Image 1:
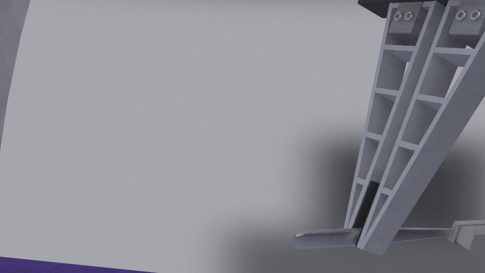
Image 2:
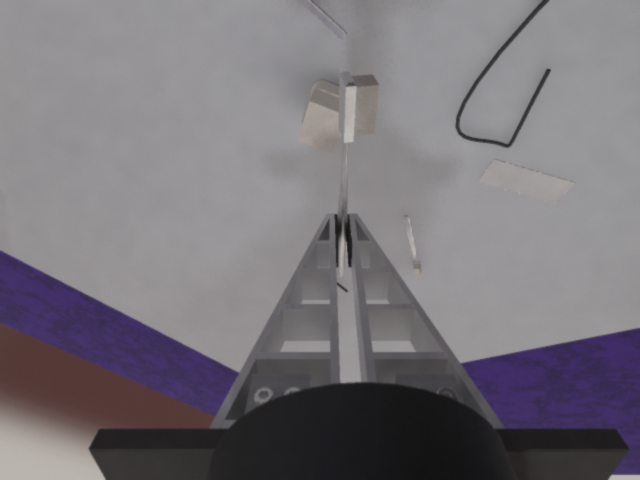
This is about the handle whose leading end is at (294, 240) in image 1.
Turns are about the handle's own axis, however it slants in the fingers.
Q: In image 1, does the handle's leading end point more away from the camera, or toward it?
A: toward
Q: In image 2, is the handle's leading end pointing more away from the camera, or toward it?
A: away
